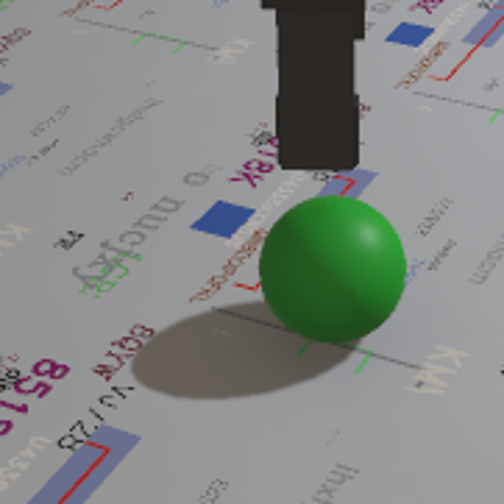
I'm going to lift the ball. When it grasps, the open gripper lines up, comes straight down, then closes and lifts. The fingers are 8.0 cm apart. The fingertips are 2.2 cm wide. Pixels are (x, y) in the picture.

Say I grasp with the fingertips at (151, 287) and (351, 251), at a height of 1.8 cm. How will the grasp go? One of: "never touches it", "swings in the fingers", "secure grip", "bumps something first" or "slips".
bumps something first
